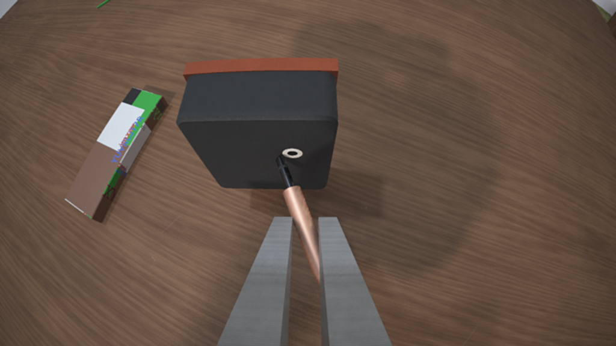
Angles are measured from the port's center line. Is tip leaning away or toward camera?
away
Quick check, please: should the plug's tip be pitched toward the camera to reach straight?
Yes
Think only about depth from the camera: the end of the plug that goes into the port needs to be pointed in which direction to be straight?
Toward the camera
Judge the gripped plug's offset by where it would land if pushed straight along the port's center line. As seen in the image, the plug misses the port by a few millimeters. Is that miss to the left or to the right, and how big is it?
To the left, 4.8 mm
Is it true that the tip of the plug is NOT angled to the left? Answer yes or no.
no
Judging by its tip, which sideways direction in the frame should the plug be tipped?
Right
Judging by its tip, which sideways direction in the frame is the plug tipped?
Left
